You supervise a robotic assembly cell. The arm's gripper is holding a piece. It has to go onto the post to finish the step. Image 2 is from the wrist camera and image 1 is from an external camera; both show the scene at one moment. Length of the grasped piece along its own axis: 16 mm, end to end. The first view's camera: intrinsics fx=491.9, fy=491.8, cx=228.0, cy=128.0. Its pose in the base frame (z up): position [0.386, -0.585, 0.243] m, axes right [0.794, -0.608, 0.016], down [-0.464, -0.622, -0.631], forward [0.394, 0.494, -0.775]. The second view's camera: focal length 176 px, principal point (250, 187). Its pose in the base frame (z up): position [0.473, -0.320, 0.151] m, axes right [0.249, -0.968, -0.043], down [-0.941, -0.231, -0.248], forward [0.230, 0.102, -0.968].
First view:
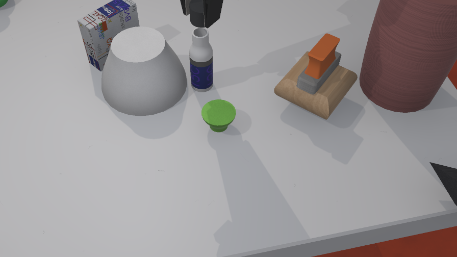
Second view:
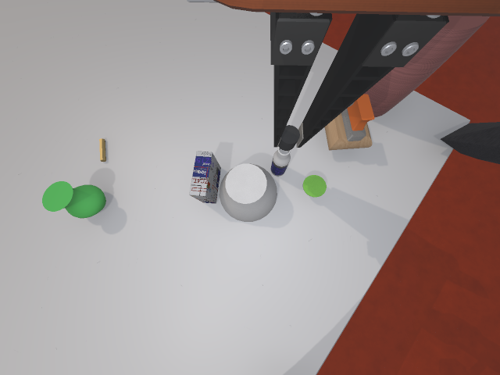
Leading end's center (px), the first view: (201, 20)
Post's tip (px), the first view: (200, 32)
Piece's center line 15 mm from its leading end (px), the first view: (200, 5)
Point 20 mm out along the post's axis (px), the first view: (199, 12)
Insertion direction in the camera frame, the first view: [-0.02, 0.63, 0.78]
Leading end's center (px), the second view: (286, 142)
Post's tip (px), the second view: (284, 149)
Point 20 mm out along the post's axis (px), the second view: (287, 139)
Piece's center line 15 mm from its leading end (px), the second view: (289, 134)
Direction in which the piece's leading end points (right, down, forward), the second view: [-0.01, 0.19, 0.98]
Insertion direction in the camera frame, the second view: [0.04, 0.25, 0.97]
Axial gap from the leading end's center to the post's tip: 11.2 mm
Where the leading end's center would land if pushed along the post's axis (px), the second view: (284, 147)
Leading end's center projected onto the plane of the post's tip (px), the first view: (201, 31)
